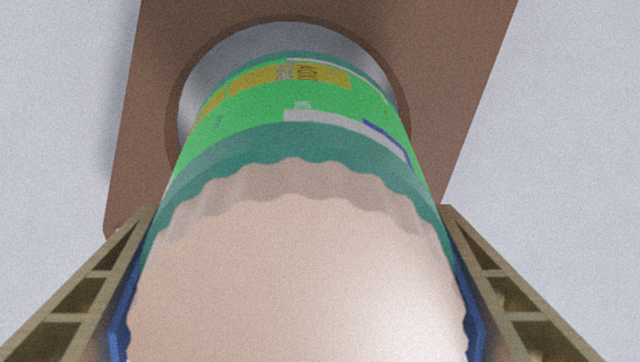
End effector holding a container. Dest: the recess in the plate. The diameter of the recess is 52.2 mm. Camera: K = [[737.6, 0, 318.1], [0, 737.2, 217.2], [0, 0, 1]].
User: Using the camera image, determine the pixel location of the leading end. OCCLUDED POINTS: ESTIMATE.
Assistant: (298, 154)

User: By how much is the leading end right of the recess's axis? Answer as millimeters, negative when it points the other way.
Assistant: 2.2

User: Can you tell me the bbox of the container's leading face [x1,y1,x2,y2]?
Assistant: [200, 58, 395, 240]

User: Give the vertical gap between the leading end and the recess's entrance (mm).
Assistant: 7.4

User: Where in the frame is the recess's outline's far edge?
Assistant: (286, 241)

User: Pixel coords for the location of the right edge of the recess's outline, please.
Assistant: (402, 142)

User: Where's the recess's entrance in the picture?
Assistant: (288, 139)

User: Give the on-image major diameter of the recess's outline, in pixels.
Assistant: 229

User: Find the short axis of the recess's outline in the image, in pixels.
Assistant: 216

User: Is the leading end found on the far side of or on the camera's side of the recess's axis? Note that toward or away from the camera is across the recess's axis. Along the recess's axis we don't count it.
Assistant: far side

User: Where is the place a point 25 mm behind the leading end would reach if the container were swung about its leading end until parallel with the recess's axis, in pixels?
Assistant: (298, 201)

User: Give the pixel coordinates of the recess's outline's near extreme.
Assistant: (290, 23)

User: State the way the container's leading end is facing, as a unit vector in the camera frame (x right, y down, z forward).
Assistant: [-0.02, -0.43, 0.90]

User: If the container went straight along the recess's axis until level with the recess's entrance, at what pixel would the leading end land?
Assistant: (298, 143)
